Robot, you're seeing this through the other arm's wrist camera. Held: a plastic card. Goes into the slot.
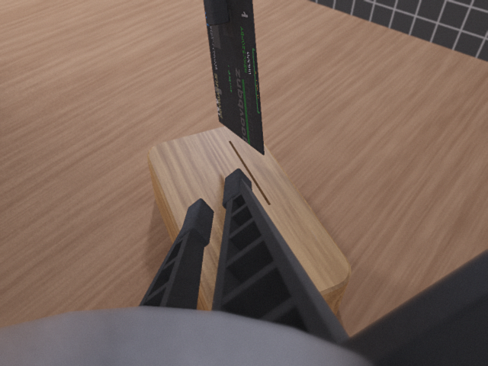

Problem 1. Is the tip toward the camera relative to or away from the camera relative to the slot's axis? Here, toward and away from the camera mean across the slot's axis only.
Toward
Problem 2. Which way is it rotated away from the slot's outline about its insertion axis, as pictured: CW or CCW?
CCW
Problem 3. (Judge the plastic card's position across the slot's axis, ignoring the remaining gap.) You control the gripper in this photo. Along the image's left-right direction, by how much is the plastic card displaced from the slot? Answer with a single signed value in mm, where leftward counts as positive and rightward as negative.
+5.1 mm
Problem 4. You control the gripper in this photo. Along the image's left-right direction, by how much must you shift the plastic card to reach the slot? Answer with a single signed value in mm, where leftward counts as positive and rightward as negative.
-5.1 mm
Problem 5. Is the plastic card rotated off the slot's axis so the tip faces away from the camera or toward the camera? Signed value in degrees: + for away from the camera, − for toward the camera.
-18
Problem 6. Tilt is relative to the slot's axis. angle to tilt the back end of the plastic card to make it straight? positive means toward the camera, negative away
+18°
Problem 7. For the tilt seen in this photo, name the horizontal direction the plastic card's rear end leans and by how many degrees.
Left, 7°
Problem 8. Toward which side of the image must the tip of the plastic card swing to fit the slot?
Left
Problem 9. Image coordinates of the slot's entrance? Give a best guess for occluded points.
x=248, y=170
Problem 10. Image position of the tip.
x=239, y=136
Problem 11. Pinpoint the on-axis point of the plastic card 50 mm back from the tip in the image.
x=228, y=34
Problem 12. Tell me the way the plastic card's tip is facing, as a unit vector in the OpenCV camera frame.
[0.09, 0.87, 0.48]
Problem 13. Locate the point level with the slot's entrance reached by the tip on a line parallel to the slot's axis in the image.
x=238, y=173
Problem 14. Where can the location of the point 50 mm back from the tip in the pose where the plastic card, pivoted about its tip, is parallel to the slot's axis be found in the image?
x=240, y=45
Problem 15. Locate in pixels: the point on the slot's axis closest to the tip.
x=249, y=133
